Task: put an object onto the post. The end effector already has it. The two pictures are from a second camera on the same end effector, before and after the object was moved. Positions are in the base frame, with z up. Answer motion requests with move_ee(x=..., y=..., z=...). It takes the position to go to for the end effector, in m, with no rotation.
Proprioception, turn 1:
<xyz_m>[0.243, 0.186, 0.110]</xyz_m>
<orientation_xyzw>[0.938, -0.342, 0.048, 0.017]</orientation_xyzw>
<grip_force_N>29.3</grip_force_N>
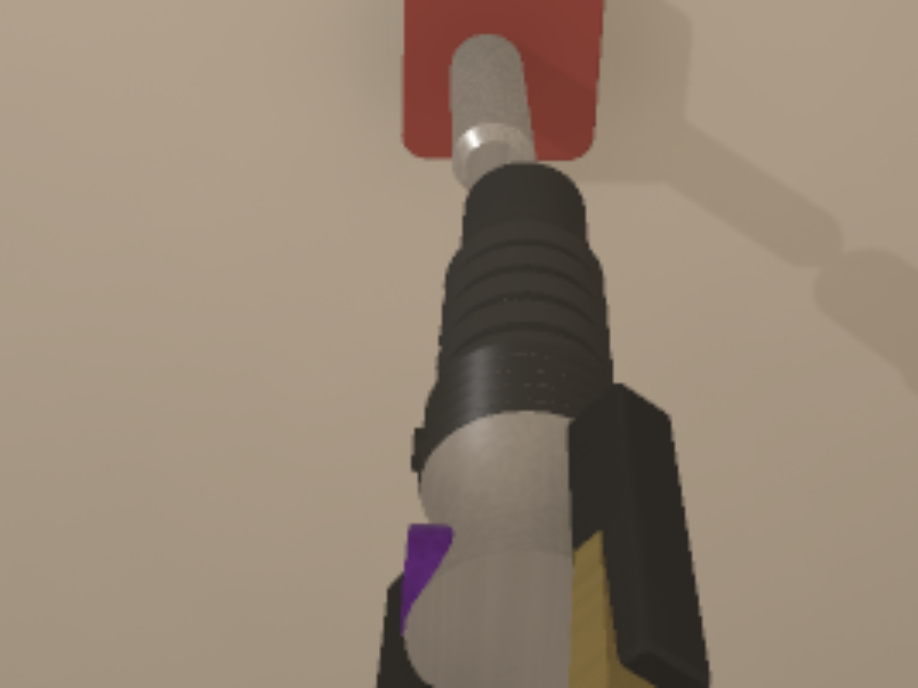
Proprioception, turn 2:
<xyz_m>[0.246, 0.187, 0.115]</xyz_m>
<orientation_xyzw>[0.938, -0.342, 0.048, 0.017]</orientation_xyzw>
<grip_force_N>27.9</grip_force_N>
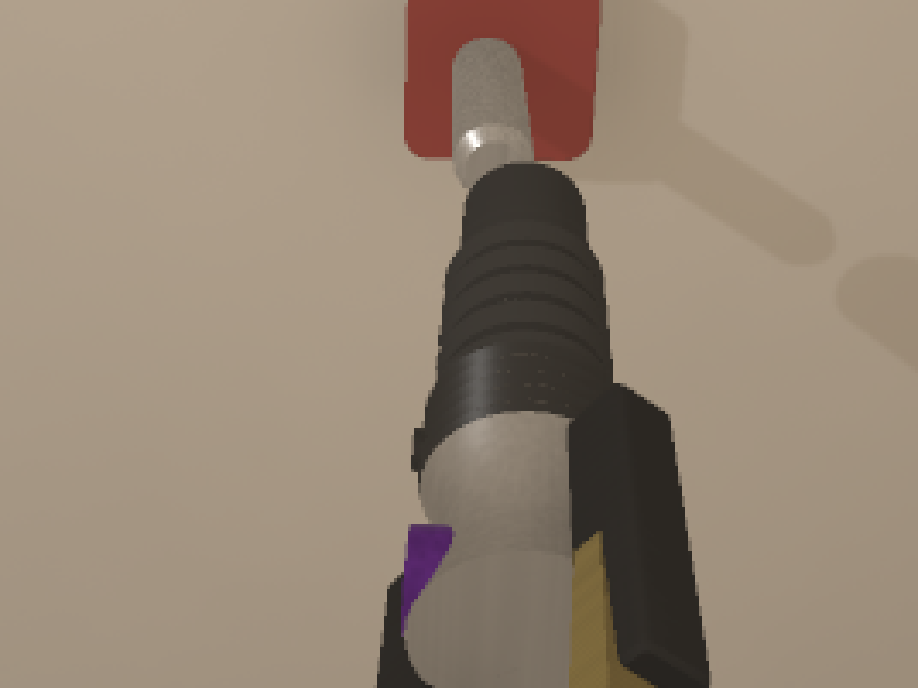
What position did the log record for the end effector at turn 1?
[0.243, 0.186, 0.110]

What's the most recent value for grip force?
27.9 N

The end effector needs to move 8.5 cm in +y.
move_ee(x=0.246, y=0.272, z=0.115)
